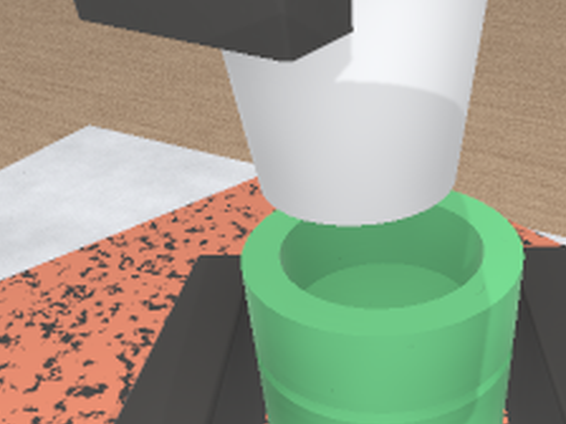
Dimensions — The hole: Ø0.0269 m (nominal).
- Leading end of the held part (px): [357, 176]
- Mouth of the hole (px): [381, 247]
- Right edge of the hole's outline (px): [483, 243]
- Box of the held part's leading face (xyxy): [260, 136, 455, 225]
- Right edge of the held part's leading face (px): [454, 171]
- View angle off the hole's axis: 58°
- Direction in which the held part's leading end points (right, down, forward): [0.04, 0.77, 0.64]
